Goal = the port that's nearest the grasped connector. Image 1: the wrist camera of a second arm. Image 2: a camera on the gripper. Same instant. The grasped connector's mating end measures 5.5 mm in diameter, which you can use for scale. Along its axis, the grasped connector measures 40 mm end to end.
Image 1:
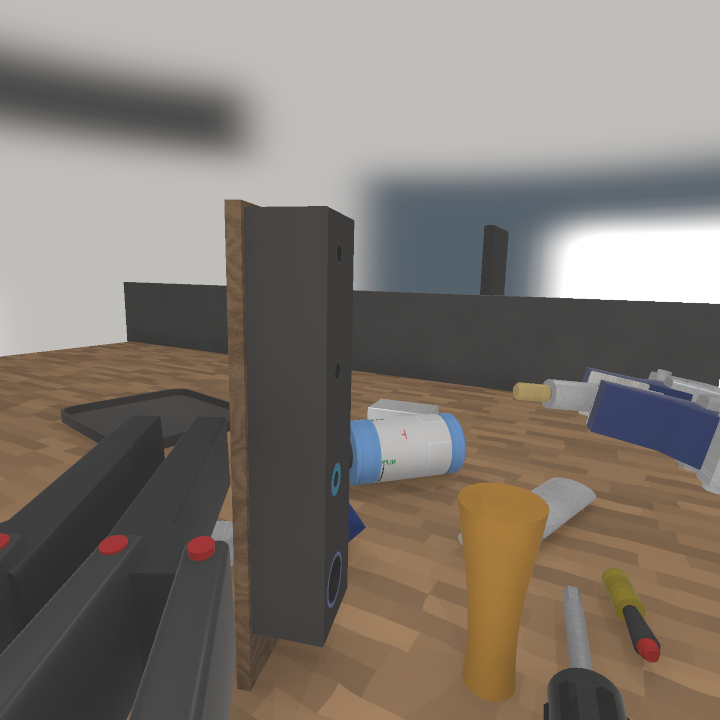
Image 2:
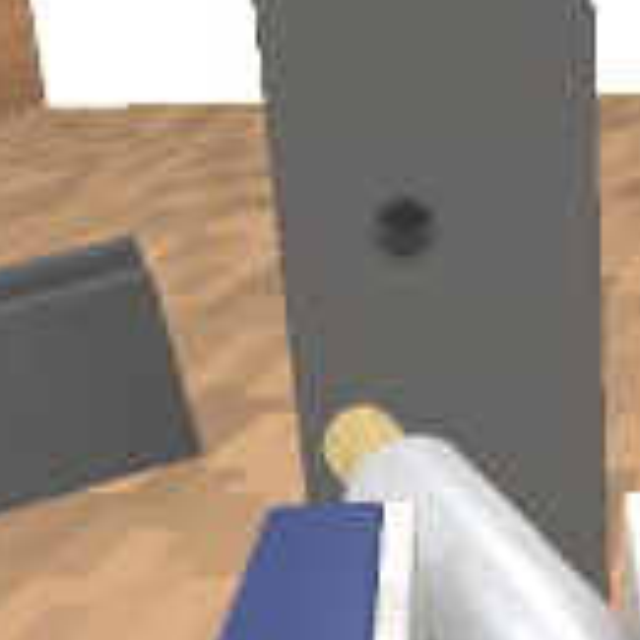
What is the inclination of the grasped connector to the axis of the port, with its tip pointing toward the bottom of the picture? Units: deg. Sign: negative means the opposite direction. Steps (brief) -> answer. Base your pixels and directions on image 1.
Tip at [515, 390]
20 mm back along its center line: [574, 396]
If it were straight, that would be at [584, 395]
The difference has a component of 1.3 px toward the bottom of the picture
At about 3.23 px/mm, that's 1.3 / 3.23 = 0.4 mm
Its tail end leans asin(0.4 / 20) = 1° that way, so its tip points toward the top of the picture
Final answer: -1
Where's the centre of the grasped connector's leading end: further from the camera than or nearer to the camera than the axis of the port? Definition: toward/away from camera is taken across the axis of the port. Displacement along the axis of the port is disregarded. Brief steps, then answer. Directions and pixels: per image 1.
Image 1: tip at [515, 390], port at [337, 371]
Image 2: tip at [355, 437], port at [405, 229]
Let g be the gap along the axis, d the offset away from image 1's camera, and s the offset downward in image 1
s ≈ 2.4 mm
In image 1 it looks 55.8 mm out along the axis: 0.96 g + 0.26 d = 55.8
In image 2 it looks -3.1 mm across the axis (right is positive): 0.99 d - 0.1 s = -3.1
Solving: g = 58.9 mm, d = -2.9 mm
Final answer: Nearer
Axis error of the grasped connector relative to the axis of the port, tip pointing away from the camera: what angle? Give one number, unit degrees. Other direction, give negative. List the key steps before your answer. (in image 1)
If it were straight, the grasped connector would be seen about 96° from end-on
It's seen about 117° from end-on
Its tail end leans 117 - 96 = 21° further from the camera, so its tip points nearer to the camera
Final answer: -21
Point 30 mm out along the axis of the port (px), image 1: [425, 376]
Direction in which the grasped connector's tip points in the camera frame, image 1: [-0.98, -0.09, -0.15]
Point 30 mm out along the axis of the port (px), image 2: [402, 305]
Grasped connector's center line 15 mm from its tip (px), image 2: [431, 525]
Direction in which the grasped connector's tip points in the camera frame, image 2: [-0.37, -0.46, 0.81]
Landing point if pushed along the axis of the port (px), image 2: [375, 248]
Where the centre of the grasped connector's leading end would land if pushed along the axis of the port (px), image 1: [334, 378]
